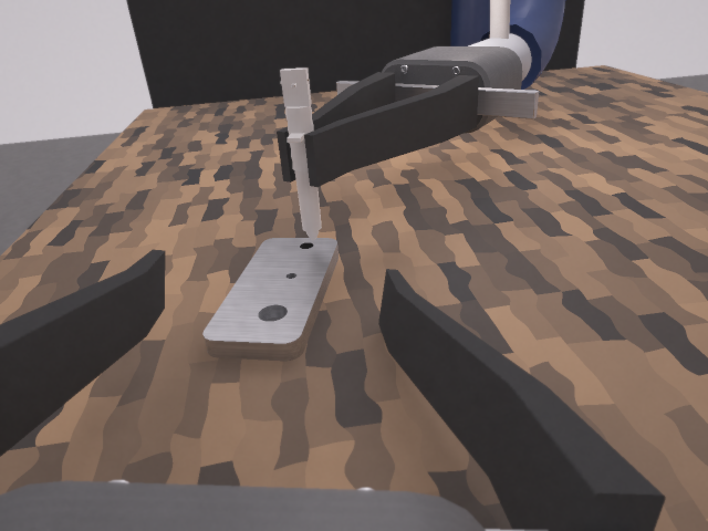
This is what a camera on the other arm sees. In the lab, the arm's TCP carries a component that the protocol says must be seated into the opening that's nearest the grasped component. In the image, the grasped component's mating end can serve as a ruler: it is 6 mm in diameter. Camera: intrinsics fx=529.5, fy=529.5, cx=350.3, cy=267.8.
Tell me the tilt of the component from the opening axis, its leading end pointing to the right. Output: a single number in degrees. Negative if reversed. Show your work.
Leading end at (313,239)
50 mm back along its center line: (301,136)
If it were straight, that would be at (301,136)
The difference has a component of 0.0 px to the left
At about 2.3 px/mm, that's 0.0 / 2.3 = 0.0 mm
Its back end leans asin(0.0 / 50) = 0° that way
Final answer: 0
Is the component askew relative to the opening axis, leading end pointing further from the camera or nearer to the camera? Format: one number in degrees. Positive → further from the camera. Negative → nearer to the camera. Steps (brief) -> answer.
If it were straight, the component would be seen about 64° from end-on
It's seen about 64° from end-on
Its back end leans 64 - 64 = 0°
Final answer: 0
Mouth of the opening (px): (306,245)
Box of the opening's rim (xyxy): [299, 242, 313, 249]
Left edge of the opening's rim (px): (299,246)
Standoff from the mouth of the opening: 4.1 mm
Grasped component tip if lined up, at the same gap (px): (305,238)
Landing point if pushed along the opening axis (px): (314,246)
